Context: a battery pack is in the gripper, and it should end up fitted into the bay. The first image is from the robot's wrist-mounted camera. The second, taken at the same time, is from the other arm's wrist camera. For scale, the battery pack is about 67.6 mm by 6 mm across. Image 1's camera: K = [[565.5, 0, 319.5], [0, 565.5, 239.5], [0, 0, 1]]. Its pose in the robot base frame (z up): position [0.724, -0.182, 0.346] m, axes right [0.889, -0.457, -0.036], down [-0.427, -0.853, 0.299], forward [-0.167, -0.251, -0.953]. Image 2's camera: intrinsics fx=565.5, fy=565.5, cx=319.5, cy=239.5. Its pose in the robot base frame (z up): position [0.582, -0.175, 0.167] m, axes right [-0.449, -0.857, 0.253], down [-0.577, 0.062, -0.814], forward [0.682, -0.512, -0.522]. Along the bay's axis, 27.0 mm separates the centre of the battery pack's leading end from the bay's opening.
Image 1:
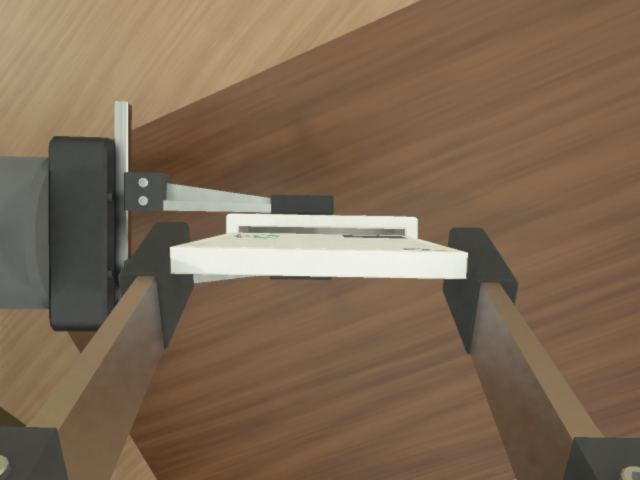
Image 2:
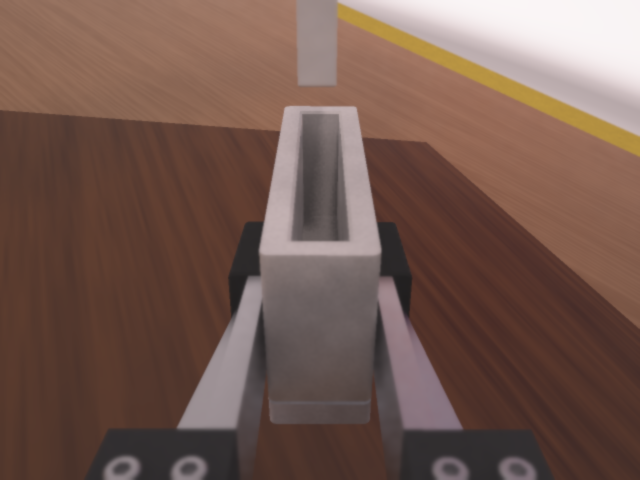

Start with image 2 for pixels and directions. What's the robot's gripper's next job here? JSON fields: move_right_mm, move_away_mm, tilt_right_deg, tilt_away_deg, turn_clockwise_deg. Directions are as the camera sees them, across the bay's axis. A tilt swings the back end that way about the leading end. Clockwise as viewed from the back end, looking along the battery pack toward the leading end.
{"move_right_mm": 0.6, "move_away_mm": 1.1, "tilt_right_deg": 0, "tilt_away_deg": 0, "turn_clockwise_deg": 0}
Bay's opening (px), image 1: (321, 239)
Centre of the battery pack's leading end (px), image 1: (319, 241)
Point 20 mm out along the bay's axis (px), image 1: (321, 242)
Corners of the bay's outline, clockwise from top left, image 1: (238, 226), (405, 229), (404, 253), (238, 250)
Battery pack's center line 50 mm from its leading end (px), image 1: (318, 250)
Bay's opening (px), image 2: (320, 160)
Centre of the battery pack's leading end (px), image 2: (318, 42)
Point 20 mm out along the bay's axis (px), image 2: (320, 74)
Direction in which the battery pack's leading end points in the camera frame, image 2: [0.00, 0.86, 0.51]
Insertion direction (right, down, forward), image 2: [0.00, 0.86, 0.51]
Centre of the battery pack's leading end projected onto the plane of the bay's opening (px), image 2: (318, 162)
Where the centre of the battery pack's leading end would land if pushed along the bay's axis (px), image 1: (319, 238)
